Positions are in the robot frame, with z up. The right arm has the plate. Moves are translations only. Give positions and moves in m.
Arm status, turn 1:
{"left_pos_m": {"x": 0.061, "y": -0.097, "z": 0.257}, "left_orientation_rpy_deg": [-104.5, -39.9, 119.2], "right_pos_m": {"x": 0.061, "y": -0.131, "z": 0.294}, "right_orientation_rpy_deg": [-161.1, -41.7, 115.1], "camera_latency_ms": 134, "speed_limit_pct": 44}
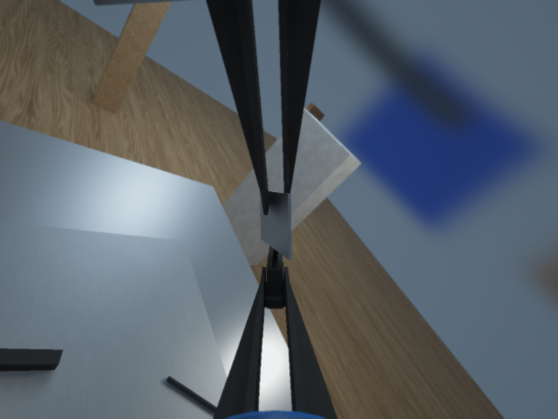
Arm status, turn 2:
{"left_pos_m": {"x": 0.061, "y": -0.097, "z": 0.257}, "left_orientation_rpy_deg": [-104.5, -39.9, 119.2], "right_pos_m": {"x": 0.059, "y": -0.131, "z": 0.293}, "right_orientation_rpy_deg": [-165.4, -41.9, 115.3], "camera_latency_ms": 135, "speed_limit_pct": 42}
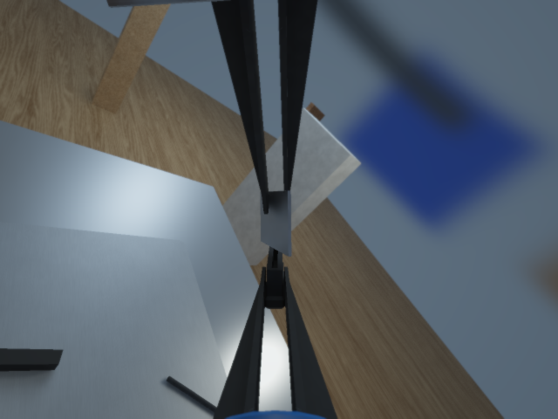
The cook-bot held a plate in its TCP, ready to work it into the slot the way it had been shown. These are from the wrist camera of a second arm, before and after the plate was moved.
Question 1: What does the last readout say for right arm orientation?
[-165.4, -41.9, 115.3]

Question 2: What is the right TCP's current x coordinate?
0.059
